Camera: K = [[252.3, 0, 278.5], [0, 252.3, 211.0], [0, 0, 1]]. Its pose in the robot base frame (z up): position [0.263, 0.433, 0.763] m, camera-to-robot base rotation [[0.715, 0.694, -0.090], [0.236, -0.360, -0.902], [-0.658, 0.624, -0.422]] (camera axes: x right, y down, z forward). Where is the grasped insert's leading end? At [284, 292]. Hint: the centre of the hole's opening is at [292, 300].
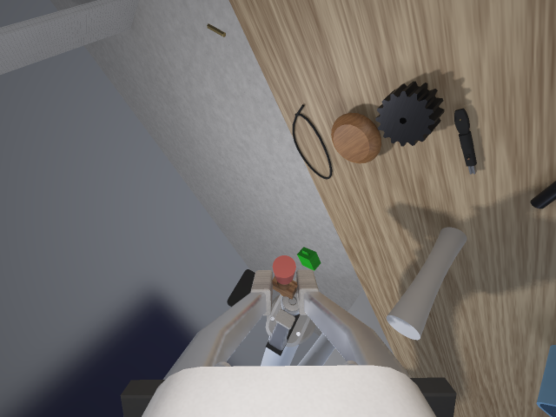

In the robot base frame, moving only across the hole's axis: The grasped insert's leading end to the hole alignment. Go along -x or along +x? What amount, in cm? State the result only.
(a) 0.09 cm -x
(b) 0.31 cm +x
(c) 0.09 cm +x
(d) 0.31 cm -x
b
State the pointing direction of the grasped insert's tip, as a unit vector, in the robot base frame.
[0.32, -0.95, -0.03]
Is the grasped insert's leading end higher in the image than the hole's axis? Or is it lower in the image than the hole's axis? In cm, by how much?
0.19 cm lower
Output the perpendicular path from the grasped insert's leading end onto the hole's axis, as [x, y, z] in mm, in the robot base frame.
[3.1, 1.5, -5.5]
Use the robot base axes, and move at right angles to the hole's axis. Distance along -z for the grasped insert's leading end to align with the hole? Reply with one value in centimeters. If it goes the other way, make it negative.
+0.55
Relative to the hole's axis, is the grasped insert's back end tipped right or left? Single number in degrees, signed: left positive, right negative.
-1
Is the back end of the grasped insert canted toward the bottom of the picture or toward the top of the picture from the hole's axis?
Up
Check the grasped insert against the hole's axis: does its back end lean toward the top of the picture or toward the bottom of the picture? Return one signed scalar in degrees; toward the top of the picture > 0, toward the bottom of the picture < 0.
+5
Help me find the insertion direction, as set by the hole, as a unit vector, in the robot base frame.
[0.26, -0.96, -0.11]
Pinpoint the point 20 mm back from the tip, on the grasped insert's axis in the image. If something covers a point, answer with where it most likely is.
[284, 283]
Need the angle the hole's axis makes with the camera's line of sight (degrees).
8
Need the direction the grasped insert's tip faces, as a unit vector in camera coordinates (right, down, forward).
[0.02, 0.54, 0.84]
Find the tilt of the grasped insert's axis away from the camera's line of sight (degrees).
15
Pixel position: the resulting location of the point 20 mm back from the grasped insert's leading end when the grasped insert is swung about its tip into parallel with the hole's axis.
[284, 286]
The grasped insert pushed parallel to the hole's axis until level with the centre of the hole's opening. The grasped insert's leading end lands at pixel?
[285, 302]
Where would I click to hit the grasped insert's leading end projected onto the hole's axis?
[293, 288]
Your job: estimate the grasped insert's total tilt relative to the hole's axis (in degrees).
5
